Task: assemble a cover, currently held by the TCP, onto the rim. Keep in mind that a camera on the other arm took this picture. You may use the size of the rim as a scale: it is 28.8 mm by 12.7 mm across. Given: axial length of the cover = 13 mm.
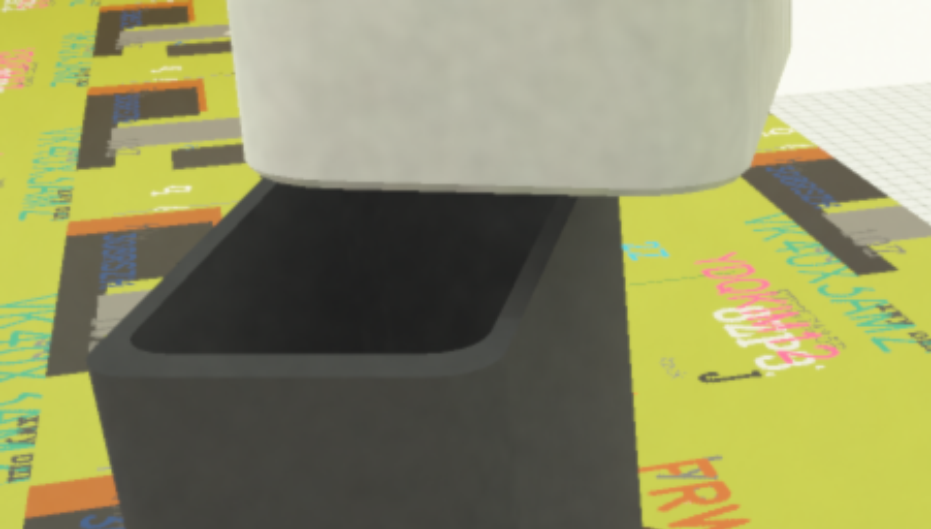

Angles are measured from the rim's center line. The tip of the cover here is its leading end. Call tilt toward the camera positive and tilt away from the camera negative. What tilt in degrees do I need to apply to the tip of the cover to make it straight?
-5°
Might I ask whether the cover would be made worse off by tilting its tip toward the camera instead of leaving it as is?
Yes
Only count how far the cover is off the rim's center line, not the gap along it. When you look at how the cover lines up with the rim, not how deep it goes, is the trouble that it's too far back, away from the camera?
Yes
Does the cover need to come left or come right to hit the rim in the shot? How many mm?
Left, 7 mm
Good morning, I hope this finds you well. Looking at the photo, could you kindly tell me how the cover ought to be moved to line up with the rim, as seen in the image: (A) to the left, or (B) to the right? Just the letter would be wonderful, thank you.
A
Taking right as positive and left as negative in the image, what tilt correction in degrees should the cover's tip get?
3°
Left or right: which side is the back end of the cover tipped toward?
Right
